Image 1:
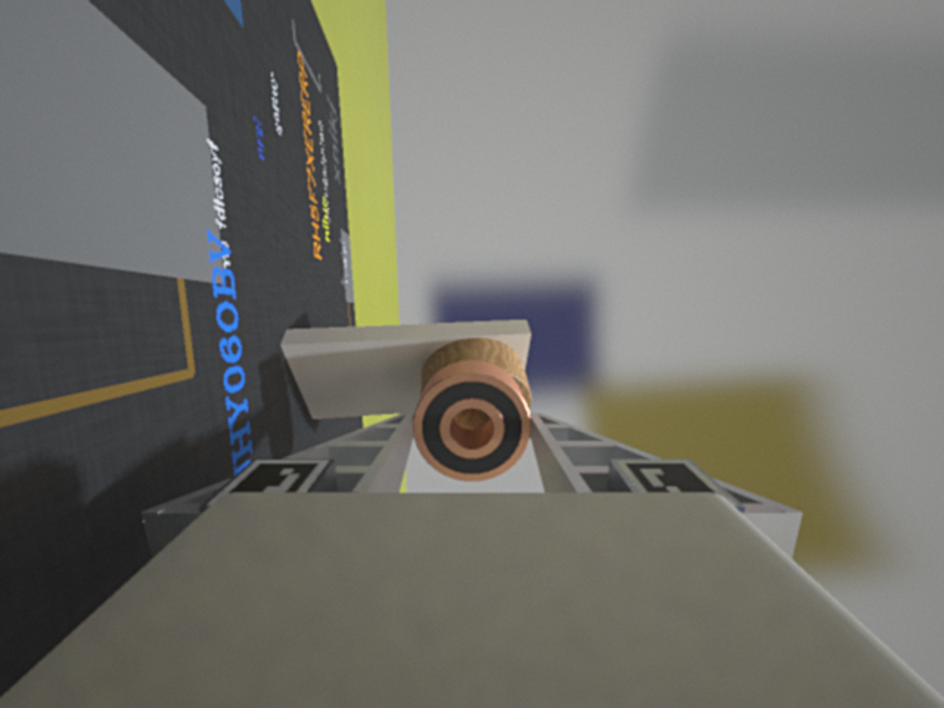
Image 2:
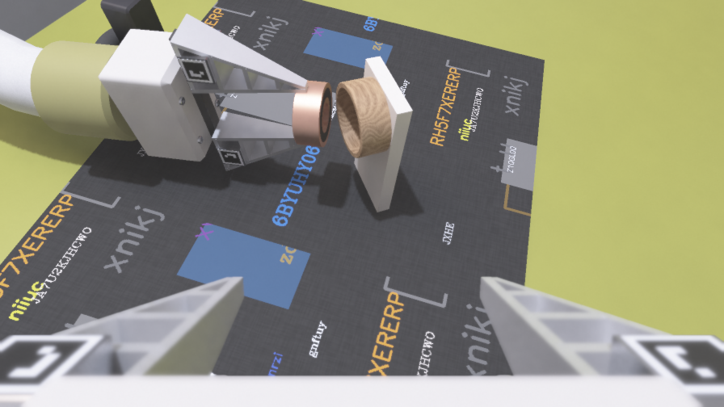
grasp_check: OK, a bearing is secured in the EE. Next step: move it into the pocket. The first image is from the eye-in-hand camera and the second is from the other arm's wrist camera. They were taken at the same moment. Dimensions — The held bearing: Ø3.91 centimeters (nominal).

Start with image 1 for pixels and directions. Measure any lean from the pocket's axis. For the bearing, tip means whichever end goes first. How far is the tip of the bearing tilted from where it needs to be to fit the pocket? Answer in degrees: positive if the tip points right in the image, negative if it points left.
+2°
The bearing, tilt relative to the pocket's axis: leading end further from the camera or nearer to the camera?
Further
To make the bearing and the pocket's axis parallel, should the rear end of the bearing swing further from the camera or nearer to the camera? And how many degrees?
Further, 31 degrees
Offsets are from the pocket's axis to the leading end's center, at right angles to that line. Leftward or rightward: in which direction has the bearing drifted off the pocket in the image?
Leftward
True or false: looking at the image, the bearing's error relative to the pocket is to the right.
False
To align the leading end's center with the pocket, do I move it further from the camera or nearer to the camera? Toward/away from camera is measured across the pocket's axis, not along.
Further
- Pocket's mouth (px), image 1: (476, 408)
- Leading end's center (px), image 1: (472, 411)
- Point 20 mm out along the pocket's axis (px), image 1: (482, 450)
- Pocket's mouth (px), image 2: (348, 121)
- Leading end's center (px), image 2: (325, 115)
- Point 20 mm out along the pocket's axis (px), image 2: (316, 128)
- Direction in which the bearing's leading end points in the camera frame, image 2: [0.99, 0.12, -0.10]
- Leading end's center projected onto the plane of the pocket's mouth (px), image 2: (341, 111)
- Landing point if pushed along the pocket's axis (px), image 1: (469, 390)
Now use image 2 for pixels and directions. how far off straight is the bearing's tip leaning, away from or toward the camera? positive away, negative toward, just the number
-25°
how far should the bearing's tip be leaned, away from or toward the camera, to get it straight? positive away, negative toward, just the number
+25°
